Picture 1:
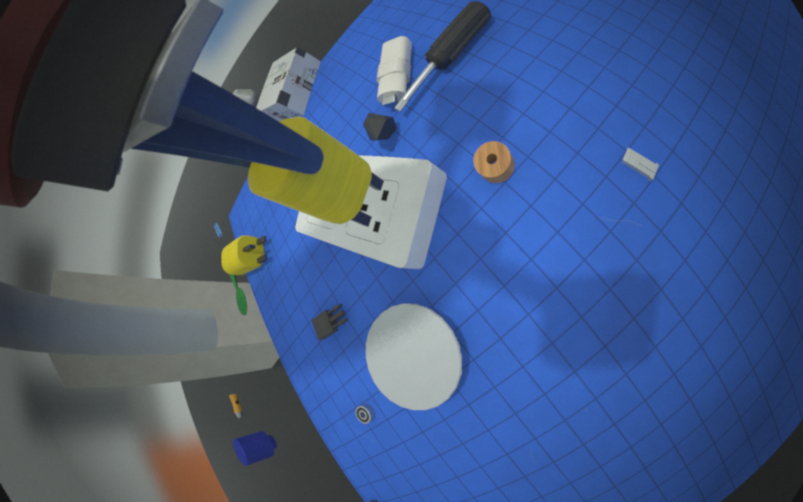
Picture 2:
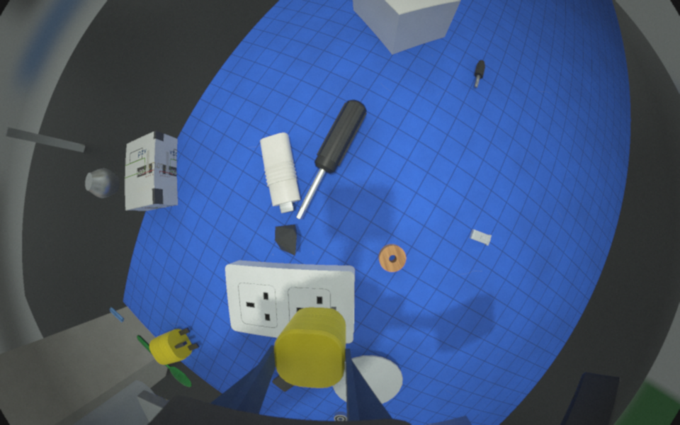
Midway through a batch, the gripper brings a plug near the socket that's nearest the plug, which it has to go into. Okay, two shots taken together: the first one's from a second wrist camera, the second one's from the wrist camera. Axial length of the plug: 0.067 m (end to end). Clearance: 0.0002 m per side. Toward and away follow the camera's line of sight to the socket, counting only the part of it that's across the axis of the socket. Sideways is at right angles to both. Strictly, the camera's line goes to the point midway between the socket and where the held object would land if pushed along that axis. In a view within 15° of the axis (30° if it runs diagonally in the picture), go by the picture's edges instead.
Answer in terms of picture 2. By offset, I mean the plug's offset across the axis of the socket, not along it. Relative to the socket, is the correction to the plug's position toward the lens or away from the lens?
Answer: Away from the lens
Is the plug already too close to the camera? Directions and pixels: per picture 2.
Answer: Yes
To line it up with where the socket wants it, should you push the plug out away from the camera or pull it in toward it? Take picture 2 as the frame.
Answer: Push out
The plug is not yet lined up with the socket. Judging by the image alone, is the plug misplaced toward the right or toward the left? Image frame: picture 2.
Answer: Toward the right
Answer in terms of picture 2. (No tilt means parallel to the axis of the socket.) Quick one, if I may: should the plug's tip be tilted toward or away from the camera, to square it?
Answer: Toward
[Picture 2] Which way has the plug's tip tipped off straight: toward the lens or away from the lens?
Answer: Away from the lens, by 7°.
